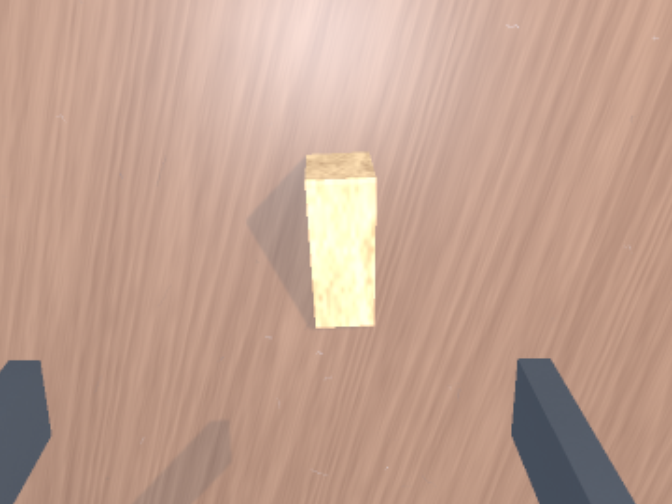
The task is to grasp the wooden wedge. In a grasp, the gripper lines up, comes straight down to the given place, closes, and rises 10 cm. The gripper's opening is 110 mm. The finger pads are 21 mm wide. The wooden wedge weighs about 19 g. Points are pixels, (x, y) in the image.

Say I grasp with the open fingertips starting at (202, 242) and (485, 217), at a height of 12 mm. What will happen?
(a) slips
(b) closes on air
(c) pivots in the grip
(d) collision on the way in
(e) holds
e
